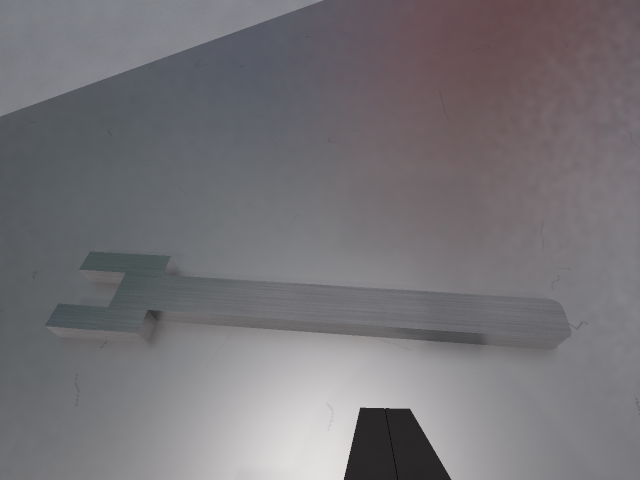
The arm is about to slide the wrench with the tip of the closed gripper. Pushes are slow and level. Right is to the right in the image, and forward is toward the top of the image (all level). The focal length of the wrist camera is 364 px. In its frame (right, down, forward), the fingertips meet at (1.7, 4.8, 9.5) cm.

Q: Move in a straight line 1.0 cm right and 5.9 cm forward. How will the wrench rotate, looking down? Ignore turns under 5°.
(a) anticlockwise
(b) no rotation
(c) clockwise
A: a

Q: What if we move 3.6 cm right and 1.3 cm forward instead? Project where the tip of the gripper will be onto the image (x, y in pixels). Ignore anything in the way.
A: (509, 371)

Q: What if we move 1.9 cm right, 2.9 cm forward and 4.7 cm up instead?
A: (480, 216)

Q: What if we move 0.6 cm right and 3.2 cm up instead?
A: (429, 382)
